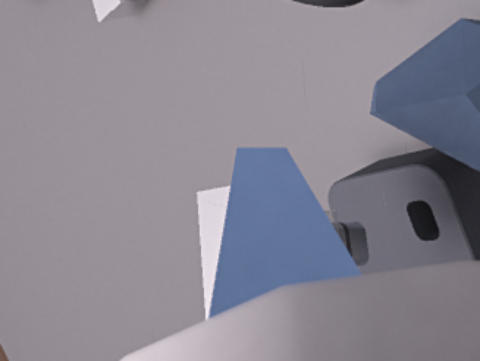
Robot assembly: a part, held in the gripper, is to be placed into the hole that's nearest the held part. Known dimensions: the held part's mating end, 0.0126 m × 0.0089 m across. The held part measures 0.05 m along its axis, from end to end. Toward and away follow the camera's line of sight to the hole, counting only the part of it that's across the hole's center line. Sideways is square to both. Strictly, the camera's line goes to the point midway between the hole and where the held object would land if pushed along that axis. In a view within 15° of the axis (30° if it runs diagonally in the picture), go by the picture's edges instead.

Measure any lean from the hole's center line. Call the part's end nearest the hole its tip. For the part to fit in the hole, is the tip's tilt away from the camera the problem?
Yes

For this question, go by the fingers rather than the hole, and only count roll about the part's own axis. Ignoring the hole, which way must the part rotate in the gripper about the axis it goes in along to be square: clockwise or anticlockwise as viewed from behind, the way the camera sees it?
clockwise

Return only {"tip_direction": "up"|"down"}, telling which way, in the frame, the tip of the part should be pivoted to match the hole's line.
{"tip_direction": "up"}

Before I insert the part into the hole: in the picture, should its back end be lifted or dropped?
Dropped

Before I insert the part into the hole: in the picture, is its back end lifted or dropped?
Lifted

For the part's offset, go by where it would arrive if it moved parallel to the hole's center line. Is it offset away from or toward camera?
Away

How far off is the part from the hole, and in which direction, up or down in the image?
4.7 mm up
